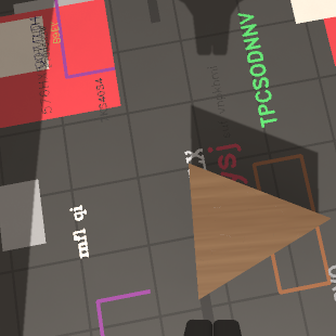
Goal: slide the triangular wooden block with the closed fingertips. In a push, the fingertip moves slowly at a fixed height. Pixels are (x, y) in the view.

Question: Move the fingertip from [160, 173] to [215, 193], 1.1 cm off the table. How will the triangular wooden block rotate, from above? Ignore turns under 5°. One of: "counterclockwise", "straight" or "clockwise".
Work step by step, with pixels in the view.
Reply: In the view, it goes mostly right.
The center of mass is at [237, 225].
The push's line passes above the center of mass.
Pushing right, above the center of mass, turns it clockwise.
Answer: clockwise
